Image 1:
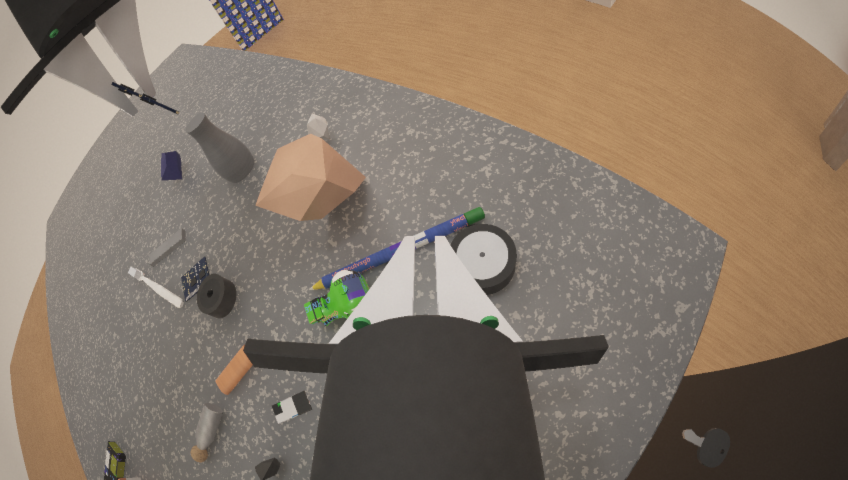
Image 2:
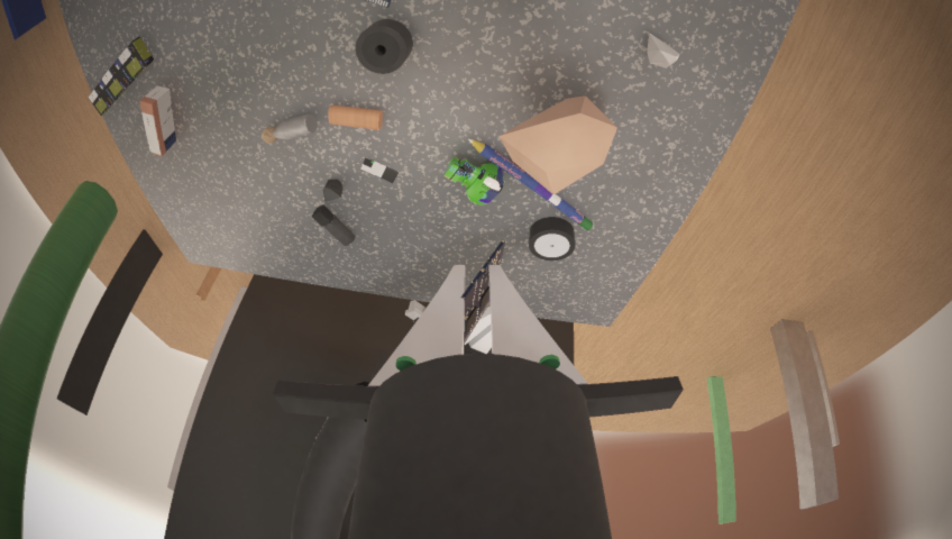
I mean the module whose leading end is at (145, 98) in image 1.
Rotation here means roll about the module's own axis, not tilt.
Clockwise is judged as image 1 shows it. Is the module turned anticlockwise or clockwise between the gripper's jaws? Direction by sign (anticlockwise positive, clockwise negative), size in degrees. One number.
24
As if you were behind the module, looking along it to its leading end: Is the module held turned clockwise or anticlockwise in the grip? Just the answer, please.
Clockwise
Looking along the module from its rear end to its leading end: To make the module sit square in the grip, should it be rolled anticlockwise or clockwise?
Anticlockwise
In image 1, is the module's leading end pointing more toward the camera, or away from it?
Toward
